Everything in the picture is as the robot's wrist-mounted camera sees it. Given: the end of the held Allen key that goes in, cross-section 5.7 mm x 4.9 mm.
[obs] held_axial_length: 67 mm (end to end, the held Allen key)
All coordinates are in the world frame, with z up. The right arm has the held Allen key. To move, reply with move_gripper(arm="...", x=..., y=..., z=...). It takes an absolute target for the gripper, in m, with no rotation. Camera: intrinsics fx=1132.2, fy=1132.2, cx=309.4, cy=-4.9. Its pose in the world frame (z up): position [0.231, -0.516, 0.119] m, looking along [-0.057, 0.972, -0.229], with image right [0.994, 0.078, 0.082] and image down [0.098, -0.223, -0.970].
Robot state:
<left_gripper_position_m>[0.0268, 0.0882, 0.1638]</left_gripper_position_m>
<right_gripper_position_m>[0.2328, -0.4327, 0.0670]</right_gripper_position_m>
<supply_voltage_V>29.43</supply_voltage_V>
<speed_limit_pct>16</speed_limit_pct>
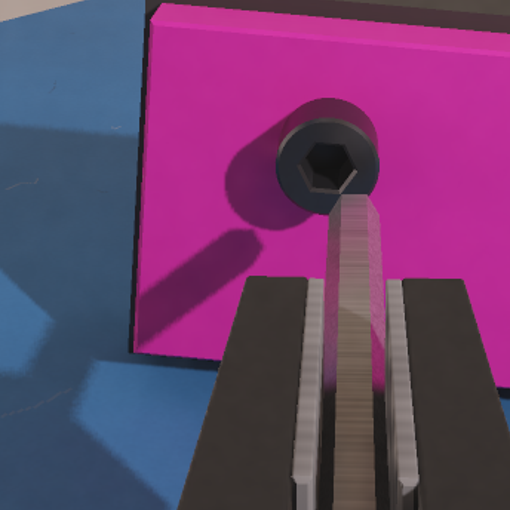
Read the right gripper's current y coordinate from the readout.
-0.4327
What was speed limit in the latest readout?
16%
